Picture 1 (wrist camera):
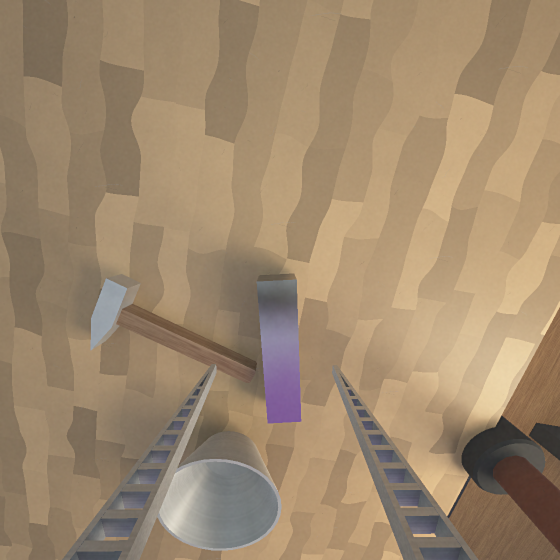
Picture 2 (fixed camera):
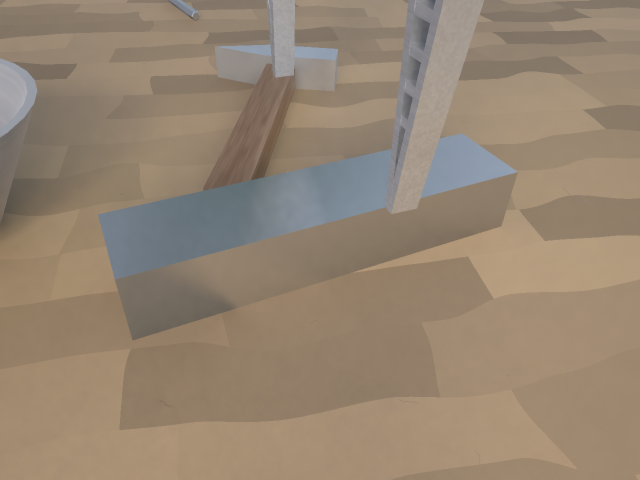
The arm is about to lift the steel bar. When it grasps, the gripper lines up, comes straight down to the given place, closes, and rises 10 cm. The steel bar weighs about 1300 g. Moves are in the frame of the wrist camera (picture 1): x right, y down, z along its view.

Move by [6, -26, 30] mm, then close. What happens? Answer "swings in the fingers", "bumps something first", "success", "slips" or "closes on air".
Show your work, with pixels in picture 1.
Open fingertips: [230, 330] and [331, 331]
Their height above the table: 16 mm
Way in: clear.
The fingers overlap it by 12 mm from their tips.
Width at the pads: 37 mm
Once gripped, the pads press on it head-on.
Weight: about 1300 g
Center of mass: [280, 350], 23 mm horizontally from the middle of where it's gripped
That's more twist than the pads can resist.
Answer: swings in the fingers
